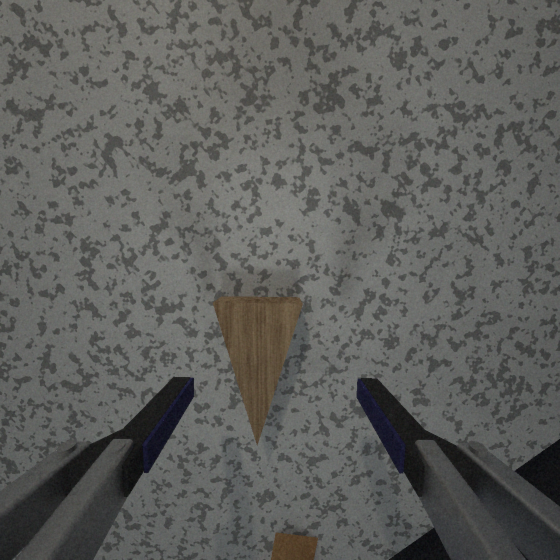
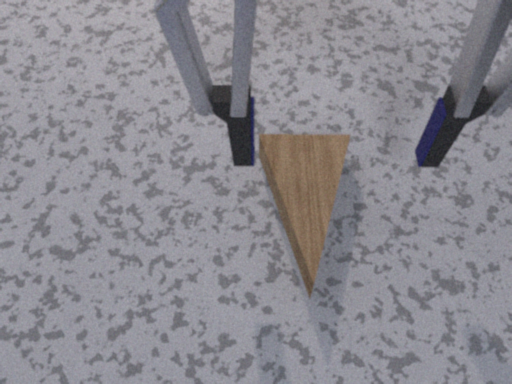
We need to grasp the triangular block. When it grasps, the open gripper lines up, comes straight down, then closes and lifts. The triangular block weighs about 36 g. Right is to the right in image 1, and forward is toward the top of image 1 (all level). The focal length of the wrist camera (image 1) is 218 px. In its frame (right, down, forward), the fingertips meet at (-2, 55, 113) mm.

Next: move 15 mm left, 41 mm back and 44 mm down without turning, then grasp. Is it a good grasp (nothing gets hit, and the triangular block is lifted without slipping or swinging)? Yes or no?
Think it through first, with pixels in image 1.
Open fingertips: (199, 404) and (313, 404)
Their height above the table: 5 mm
Way in: clear.
The fingers overlap it by 17 mm from their tips.
Width at the pads: 11 mm
Once gripped, the pads press on it about 15° from head-on.
Weight: about 36 g
Center of mass: (259, 346), 47 mm horizontally from the middle of where it's gripped
The pads can hold that.
Answer: Yes
